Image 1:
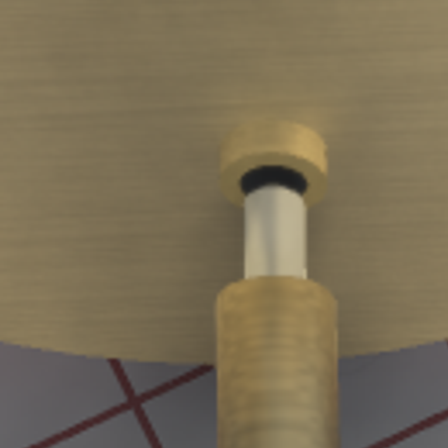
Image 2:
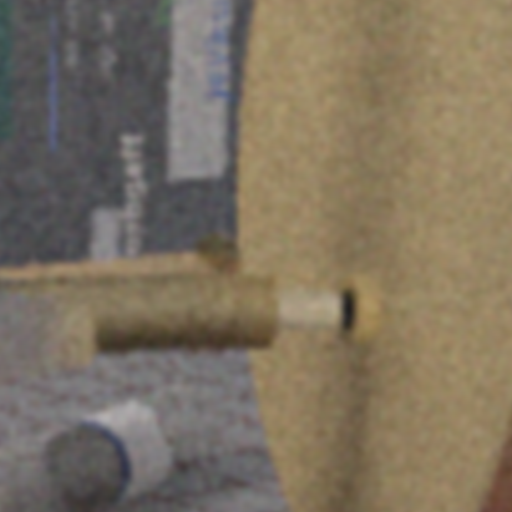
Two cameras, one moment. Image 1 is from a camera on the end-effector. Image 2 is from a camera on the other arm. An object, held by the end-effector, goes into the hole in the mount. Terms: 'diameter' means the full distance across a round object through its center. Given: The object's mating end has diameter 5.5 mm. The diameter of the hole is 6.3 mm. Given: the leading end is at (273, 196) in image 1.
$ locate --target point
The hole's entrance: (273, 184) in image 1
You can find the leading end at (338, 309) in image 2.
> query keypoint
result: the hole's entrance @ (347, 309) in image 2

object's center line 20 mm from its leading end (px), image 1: (278, 398)
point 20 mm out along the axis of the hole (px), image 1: (277, 384)
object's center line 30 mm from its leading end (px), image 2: (138, 314)
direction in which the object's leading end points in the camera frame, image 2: [0.95, -0.08, 0.29]
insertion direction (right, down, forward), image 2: [0.95, -0.08, 0.29]
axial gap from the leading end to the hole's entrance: 1.3 mm
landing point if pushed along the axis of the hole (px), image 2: (347, 309)
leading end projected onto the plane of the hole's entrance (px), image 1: (273, 184)
